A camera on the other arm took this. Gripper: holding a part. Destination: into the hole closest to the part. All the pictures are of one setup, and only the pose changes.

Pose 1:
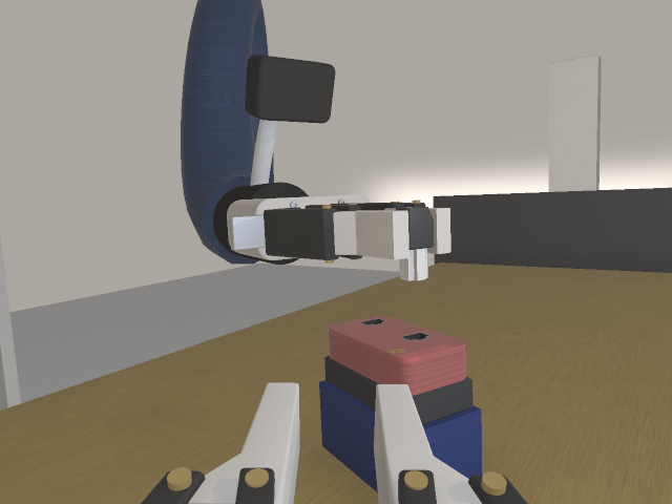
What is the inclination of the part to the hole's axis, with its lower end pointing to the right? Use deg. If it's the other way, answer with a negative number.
0

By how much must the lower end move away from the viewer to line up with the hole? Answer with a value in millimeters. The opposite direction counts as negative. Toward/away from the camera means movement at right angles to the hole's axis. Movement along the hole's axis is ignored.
0.0

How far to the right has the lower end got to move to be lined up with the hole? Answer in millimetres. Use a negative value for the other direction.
0.0

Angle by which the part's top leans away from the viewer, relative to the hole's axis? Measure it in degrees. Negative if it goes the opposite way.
0

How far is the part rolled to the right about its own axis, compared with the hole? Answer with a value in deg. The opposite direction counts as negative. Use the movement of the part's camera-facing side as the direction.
0
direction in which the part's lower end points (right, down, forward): [0.04, 0.99, 0.11]

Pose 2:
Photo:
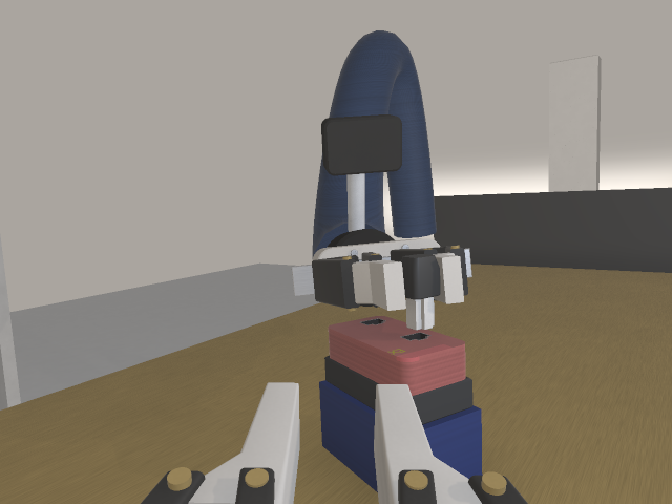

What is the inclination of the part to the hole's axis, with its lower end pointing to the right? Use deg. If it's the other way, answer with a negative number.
0

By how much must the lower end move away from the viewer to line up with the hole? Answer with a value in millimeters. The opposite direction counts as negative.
2.7

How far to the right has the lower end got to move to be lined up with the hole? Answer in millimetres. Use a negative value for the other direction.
-2.6

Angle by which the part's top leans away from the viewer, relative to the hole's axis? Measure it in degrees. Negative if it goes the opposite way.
0

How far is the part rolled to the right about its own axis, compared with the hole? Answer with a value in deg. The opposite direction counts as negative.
3
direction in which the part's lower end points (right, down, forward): [0.04, 0.99, 0.11]

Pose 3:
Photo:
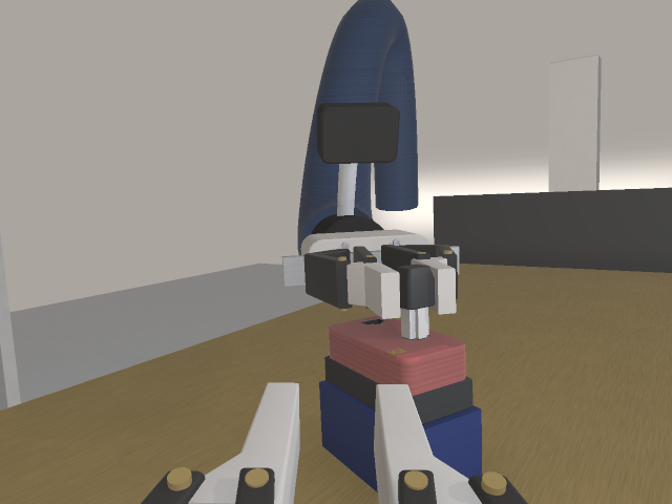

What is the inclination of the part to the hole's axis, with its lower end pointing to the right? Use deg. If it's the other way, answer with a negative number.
0

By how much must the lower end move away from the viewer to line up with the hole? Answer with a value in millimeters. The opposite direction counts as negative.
0.0

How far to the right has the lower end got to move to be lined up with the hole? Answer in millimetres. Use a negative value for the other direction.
0.0

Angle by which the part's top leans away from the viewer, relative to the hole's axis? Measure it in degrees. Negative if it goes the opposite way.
0

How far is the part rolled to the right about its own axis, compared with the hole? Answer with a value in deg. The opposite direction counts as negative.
0
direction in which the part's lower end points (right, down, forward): [0.04, 0.99, 0.11]

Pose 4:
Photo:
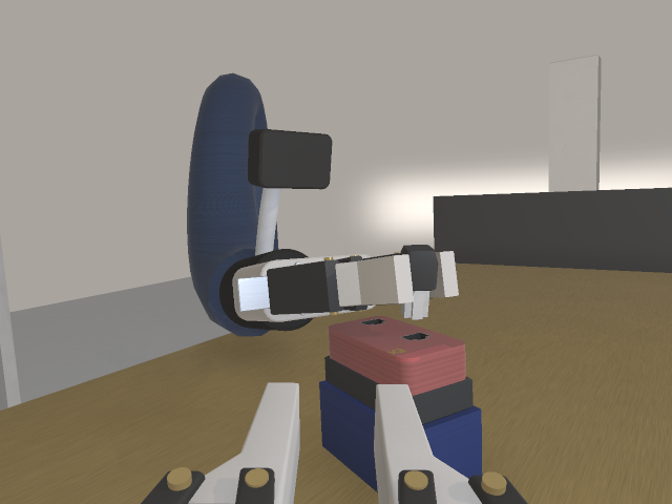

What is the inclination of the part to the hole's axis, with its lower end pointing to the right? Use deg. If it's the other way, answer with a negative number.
-5

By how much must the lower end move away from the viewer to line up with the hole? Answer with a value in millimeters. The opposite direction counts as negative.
-1.7

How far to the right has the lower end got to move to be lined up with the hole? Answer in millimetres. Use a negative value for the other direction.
0.4

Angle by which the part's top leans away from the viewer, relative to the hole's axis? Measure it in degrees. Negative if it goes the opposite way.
-10

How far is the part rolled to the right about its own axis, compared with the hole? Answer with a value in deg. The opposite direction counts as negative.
-24
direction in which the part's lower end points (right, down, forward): [-0.02, 0.96, 0.29]

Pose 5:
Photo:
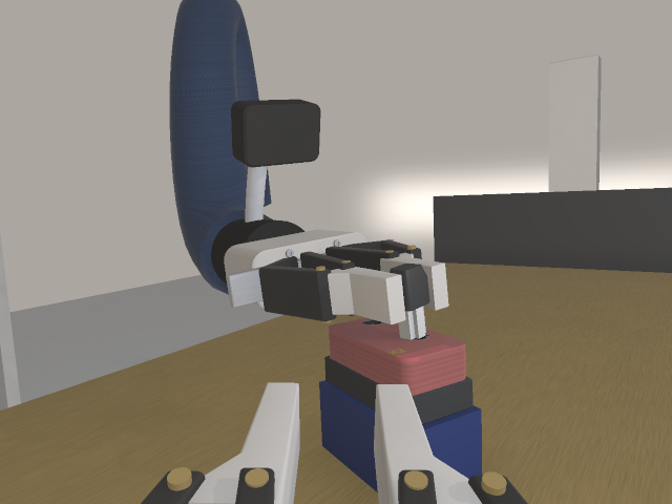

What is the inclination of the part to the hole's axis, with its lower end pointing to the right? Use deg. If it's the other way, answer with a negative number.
4

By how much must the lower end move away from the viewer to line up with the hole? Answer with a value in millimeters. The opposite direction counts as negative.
1.1

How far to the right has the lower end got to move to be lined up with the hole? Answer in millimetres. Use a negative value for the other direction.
1.0

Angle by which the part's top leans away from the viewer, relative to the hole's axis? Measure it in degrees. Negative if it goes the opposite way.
-4

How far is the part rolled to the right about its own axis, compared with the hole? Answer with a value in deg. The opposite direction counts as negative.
12
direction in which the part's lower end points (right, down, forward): [0.13, 0.98, 0.17]

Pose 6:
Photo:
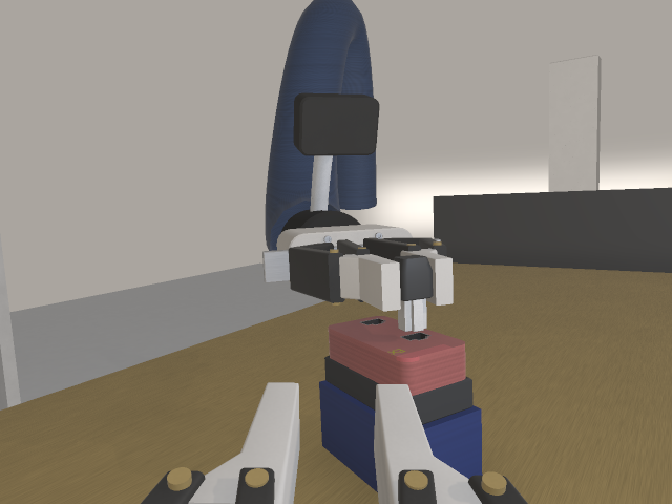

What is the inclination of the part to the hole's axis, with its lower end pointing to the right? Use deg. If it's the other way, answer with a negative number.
0

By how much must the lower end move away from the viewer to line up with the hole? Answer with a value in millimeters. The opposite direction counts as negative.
5.6

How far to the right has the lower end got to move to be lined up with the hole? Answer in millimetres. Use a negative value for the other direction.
1.2

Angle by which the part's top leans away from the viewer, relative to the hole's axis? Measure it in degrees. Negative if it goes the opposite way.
0

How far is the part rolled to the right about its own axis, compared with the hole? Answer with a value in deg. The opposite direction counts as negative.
-9
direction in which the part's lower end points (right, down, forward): [0.04, 0.99, 0.11]

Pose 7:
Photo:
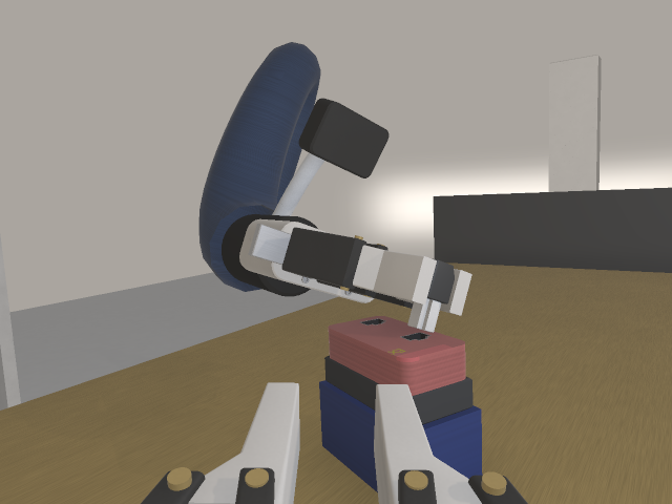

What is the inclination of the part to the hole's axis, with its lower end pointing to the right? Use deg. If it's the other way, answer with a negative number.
-16

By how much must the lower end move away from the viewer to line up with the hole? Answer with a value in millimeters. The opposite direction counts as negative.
-2.1

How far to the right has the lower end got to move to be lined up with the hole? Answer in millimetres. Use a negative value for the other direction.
-2.5

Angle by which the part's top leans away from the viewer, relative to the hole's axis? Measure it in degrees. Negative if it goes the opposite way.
14

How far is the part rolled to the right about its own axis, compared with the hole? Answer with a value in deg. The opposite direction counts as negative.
2
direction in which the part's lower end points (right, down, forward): [-0.27, 0.96, -0.08]

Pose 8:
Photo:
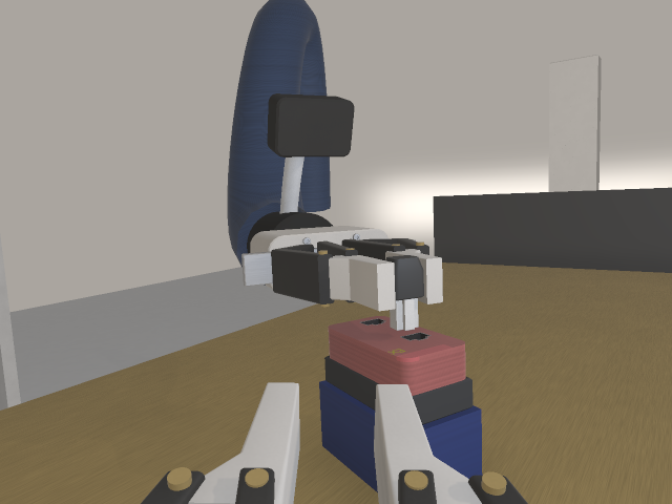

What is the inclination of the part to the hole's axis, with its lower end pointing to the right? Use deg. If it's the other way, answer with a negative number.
0

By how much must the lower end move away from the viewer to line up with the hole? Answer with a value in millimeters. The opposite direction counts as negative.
2.5

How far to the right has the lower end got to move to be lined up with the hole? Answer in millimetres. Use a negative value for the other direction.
5.1

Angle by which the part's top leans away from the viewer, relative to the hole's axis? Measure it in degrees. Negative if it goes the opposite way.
0

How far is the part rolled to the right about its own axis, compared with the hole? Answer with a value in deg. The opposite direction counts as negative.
-9
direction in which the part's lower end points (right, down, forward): [0.04, 0.99, 0.11]
